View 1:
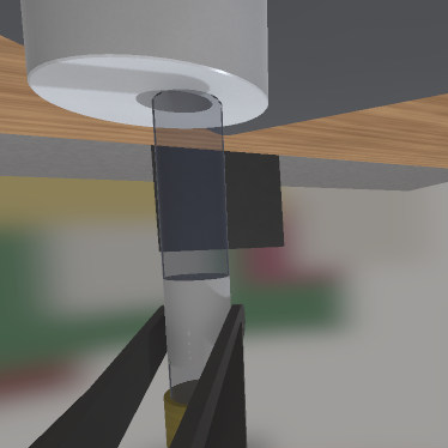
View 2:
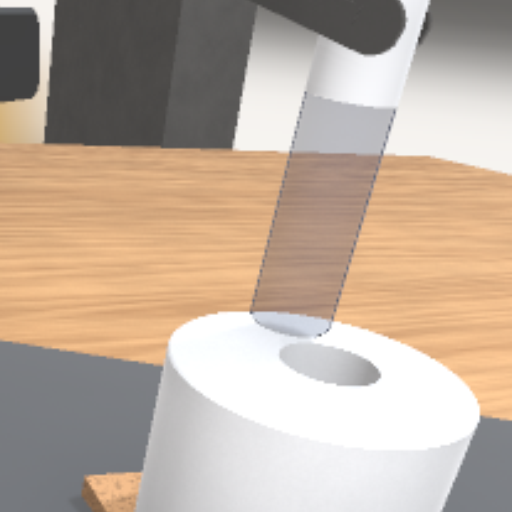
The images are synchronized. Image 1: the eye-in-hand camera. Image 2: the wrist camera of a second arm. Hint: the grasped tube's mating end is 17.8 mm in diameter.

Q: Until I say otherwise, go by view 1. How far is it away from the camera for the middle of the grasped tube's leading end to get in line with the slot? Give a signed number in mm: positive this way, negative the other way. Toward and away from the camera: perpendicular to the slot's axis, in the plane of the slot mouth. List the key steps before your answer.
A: View 1: leading end at (187, 99), slot at (175, 102)
View 2: leading end at (288, 323), slot at (329, 363)
Let g be the gap along the axis, d the offset away from view 1's camera, and s the offset to the right in view 1
s ≈ 3.3 mm
In view 1 it looks -0.9 mm out along the axis: 0.96 g + 0.27 d = -0.9
In view 2 it looks -10.8 mm across the axis (right is positive): 0.88 d + 0.48 s = -10.8
Solving: g = 3.0 mm, d = -14.1 mm
=> 14.1
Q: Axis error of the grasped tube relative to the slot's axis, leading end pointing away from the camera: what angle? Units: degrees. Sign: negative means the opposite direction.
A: 0
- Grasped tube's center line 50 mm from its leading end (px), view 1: (197, 289)
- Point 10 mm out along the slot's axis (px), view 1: (176, 138)
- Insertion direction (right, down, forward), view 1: [0.00, -0.99, -0.13]
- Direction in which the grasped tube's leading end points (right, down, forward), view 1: [-0.02, -0.99, -0.13]
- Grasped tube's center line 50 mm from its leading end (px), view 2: (356, 78)
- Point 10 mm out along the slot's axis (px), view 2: (343, 319)
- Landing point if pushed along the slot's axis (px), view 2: (285, 336)
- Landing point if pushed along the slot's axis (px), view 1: (186, 87)
